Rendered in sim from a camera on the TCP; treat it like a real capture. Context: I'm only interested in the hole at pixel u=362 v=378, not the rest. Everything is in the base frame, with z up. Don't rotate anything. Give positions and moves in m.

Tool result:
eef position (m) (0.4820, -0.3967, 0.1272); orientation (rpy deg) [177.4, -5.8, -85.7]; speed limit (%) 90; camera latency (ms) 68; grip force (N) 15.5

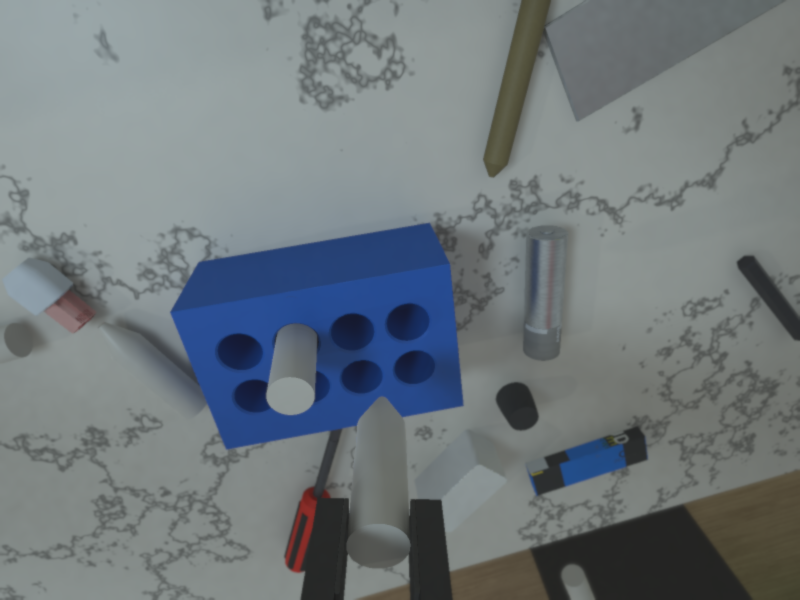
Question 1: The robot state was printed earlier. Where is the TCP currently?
(0.4820, -0.3967, 0.1272)
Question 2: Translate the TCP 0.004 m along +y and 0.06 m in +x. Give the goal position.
(0.5420, -0.3927, 0.1272)
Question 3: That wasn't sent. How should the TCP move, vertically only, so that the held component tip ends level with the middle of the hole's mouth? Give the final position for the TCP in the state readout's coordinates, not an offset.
(0.4820, -0.3967, 0.0968)
